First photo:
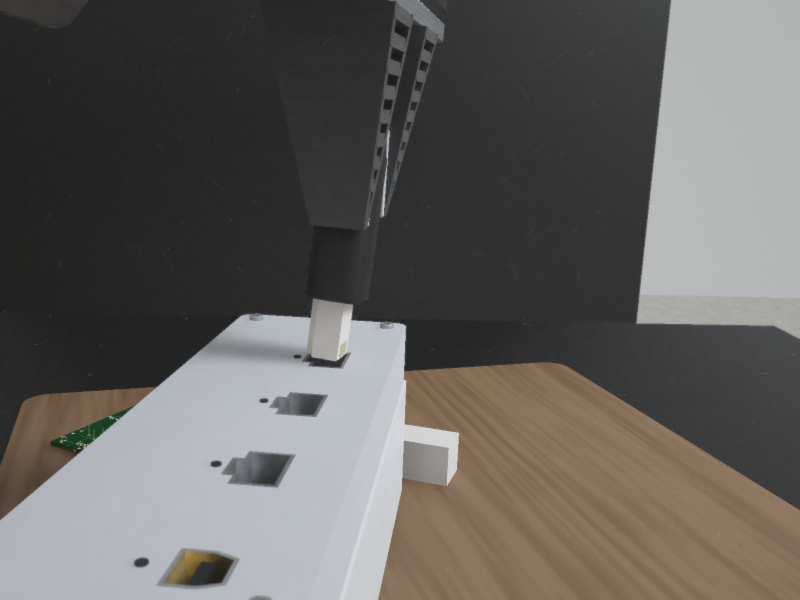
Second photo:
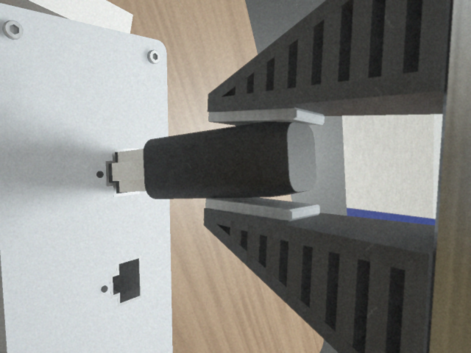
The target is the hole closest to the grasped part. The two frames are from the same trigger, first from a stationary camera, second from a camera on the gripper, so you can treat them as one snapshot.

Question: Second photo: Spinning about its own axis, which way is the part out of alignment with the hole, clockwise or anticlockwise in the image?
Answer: It's out clockwise.

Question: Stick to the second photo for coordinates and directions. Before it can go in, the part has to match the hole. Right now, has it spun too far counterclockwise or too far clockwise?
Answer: clockwise

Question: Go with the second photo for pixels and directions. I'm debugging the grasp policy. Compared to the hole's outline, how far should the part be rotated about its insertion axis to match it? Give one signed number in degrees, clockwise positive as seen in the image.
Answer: -4°

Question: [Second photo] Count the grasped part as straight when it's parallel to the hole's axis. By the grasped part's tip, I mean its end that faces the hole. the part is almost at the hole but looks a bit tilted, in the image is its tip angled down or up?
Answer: its tip is angled down.

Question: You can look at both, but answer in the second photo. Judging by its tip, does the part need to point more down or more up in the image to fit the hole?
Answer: up

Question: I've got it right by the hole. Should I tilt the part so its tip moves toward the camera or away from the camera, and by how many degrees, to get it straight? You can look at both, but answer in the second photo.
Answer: Tip away from the camera, 4°
